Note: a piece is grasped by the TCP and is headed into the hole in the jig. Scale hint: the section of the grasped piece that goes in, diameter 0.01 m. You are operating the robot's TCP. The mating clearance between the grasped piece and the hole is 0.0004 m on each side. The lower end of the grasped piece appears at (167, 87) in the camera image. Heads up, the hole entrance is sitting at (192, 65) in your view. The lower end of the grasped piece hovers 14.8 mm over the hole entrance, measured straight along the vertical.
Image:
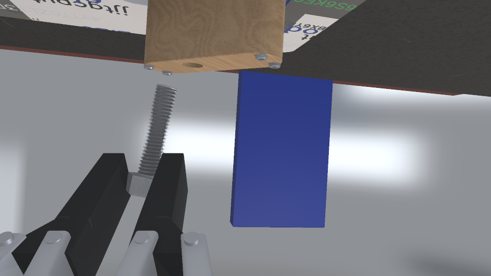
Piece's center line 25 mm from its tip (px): (155, 140)
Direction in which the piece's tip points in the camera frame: [0.20, -0.98, 0.04]
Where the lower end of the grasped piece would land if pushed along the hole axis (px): (169, 55)
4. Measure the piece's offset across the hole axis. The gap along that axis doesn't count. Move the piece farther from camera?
Yes
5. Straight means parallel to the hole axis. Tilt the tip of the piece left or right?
Left
